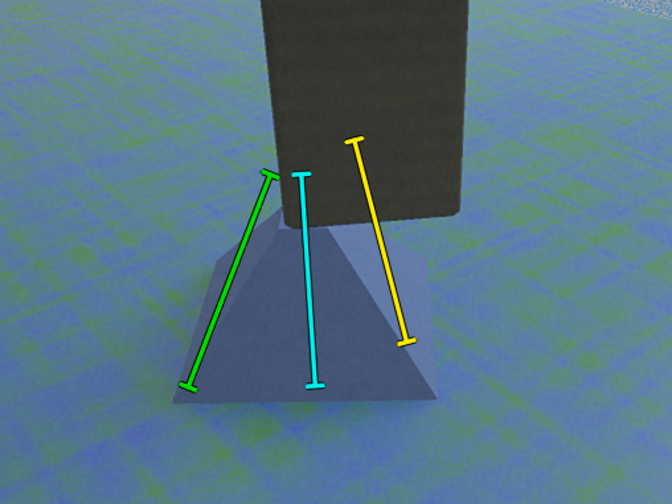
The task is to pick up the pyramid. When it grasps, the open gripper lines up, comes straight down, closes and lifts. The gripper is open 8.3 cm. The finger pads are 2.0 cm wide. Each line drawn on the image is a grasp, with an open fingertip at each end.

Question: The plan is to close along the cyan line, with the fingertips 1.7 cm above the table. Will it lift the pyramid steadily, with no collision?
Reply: No
